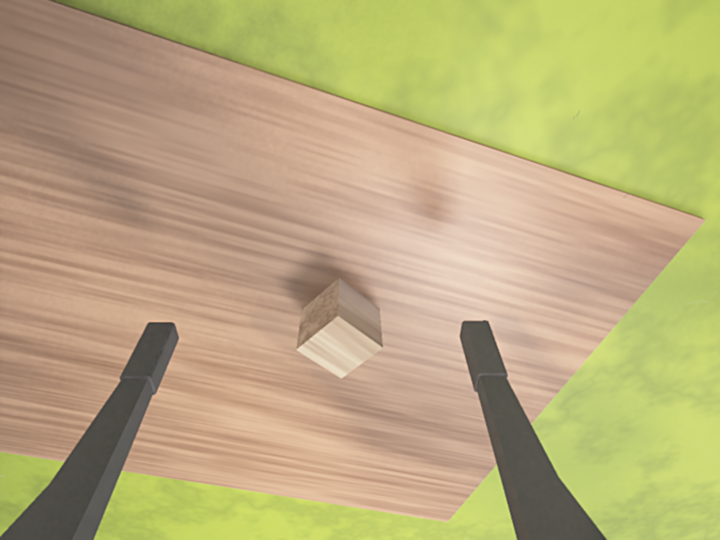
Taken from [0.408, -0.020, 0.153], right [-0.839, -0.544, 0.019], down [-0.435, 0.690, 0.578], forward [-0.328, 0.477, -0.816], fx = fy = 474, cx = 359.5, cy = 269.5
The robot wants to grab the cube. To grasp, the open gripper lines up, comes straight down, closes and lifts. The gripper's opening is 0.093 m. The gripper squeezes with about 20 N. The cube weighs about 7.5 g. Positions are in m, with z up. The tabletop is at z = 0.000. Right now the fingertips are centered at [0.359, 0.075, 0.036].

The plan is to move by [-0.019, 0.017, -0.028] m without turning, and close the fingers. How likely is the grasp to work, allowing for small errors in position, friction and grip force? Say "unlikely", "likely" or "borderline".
borderline

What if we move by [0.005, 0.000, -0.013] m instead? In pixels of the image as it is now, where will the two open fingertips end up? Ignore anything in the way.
[174, 299] and [442, 298]

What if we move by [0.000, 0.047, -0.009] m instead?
[141, 390] and [378, 388]
